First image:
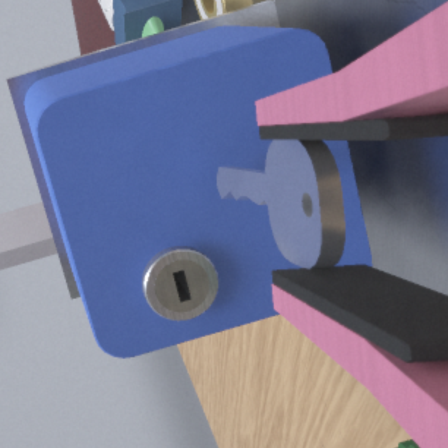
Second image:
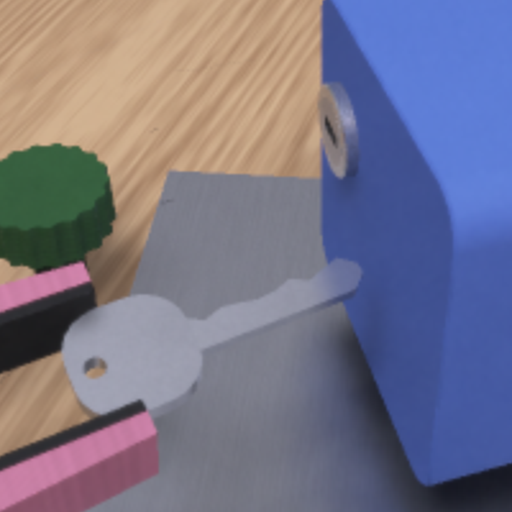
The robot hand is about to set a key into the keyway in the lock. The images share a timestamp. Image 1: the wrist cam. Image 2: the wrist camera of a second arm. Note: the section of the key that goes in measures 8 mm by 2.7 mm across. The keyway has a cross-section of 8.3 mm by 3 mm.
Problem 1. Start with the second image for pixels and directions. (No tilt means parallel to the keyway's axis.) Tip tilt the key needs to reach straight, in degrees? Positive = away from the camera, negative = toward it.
-9°
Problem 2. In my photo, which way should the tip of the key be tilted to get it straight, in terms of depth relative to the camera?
Toward the camera
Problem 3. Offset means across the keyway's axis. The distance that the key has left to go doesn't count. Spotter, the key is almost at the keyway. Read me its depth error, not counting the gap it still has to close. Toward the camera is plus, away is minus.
+6.7 mm
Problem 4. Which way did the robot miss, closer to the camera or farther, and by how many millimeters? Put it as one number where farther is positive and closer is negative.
-6.7 mm
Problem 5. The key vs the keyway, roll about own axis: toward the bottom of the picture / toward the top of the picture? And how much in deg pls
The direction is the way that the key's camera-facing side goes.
12° down
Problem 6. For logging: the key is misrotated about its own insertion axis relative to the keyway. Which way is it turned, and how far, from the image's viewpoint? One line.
clockwise 12 degrees
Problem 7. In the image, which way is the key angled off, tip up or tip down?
Tip up
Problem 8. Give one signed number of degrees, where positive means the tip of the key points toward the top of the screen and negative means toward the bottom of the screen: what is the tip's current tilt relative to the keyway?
8
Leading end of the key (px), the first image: (222, 182)
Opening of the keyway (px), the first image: (182, 286)
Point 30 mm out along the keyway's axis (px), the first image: (226, 347)
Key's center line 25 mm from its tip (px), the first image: (259, 190)
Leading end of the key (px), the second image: (358, 271)
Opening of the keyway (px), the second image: (330, 131)
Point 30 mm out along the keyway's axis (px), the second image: (180, 158)
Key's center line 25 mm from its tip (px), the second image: (238, 317)
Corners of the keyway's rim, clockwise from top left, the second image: (324, 113), (336, 137), (336, 149), (324, 125)
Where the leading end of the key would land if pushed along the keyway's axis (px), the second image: (366, 269)
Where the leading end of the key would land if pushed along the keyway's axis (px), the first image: (220, 180)
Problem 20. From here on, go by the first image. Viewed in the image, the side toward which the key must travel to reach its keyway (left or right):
Left
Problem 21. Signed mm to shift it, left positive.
8.4 mm
